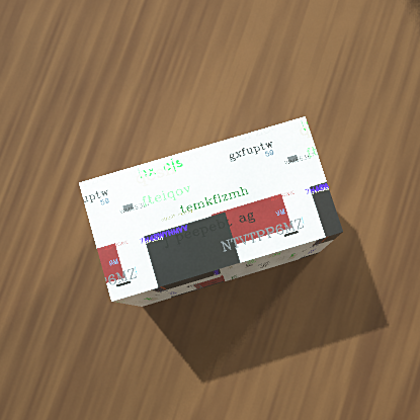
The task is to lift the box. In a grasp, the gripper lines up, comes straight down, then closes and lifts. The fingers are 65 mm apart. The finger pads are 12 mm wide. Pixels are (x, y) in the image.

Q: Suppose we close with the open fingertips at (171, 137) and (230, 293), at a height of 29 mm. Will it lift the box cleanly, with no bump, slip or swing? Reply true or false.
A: true
